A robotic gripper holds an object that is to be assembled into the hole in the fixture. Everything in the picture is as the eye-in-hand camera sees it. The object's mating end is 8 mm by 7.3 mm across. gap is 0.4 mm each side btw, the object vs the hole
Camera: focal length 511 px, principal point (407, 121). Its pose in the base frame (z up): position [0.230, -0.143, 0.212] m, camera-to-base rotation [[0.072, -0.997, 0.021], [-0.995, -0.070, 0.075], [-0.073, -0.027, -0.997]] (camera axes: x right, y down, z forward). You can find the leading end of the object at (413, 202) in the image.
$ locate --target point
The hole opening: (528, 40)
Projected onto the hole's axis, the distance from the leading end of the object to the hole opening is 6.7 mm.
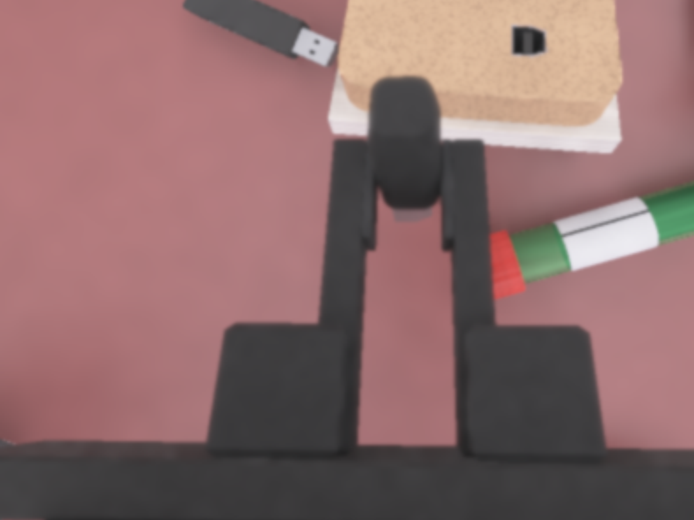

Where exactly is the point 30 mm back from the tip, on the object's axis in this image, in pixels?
(405, 137)
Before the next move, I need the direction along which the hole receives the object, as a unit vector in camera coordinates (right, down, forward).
[0.03, 0.46, 0.89]
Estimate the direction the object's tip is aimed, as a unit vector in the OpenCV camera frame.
[0.05, 0.46, 0.89]
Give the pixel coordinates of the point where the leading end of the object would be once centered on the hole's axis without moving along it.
(533, 23)
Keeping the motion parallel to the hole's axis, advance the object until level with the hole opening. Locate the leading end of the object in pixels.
(414, 212)
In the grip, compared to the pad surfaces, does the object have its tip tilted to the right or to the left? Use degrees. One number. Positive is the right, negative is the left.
1.6
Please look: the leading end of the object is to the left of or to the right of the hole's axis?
left
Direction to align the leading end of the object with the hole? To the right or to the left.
right
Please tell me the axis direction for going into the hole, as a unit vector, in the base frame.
[-0.44, 0.00, -0.90]
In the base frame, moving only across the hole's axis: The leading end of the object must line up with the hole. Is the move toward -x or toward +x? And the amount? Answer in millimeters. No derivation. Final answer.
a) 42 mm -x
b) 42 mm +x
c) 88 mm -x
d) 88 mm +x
b
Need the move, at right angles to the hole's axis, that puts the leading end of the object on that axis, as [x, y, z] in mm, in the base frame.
[41.8, -24.4, -20.3]
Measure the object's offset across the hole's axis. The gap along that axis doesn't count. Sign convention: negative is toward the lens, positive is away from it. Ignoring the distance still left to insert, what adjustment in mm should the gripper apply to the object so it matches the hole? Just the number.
49
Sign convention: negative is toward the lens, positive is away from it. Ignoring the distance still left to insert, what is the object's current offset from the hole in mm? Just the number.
-49
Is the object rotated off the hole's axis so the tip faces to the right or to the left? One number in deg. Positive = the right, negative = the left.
0.9
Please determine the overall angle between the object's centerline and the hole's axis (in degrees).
0.9°
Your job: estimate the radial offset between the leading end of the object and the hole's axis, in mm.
53 mm
